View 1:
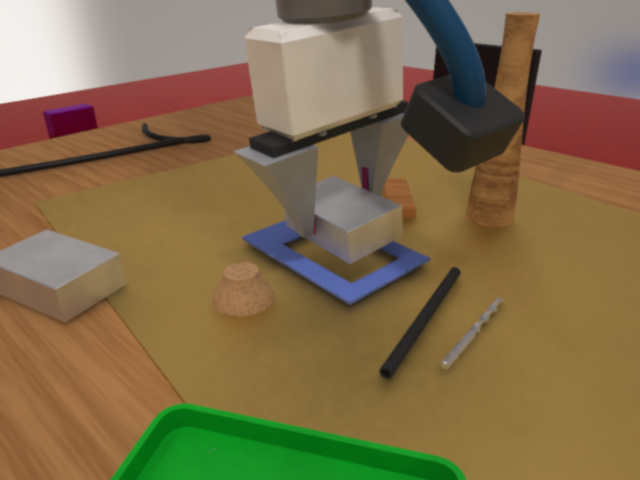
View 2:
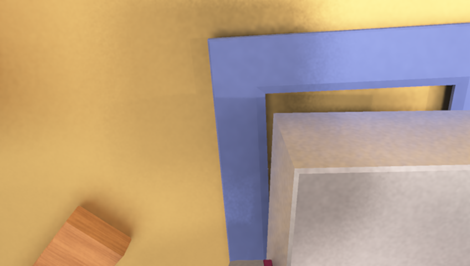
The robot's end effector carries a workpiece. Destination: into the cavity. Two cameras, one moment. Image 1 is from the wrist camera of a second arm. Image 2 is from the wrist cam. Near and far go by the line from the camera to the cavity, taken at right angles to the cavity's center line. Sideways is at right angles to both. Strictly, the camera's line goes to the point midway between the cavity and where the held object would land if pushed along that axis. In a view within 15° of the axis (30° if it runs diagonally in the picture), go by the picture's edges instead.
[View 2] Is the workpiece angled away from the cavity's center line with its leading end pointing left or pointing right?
left
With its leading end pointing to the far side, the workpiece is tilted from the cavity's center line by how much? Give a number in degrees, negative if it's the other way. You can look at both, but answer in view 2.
-3
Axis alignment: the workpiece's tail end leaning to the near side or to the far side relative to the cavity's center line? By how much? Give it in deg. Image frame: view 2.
3 deg to the far side
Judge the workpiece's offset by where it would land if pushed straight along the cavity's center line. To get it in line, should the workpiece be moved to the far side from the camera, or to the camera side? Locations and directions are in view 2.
To the far side from the camera, 1.0 mm.
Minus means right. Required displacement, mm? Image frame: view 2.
-1.2 mm
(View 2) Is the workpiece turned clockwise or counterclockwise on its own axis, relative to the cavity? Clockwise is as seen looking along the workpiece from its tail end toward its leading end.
clockwise
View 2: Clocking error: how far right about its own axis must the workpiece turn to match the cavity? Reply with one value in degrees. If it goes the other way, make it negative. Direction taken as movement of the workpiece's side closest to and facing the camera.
-4
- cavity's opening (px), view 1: (339, 249)
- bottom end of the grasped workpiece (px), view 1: (342, 231)
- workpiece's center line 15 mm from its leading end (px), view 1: (340, 209)
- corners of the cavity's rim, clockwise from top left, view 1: (282, 242), (330, 222), (400, 256), (351, 281)
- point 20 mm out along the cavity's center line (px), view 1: (340, 219)
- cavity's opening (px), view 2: (350, 206)
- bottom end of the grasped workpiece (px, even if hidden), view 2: (356, 236)
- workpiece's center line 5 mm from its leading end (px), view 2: (364, 253)
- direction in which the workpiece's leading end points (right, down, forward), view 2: [-0.04, -0.42, 0.91]
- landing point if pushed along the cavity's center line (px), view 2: (344, 204)
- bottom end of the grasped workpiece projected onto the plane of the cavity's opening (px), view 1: (342, 248)
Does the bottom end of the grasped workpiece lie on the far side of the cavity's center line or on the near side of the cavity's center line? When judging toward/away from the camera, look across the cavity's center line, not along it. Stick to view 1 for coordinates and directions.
far side
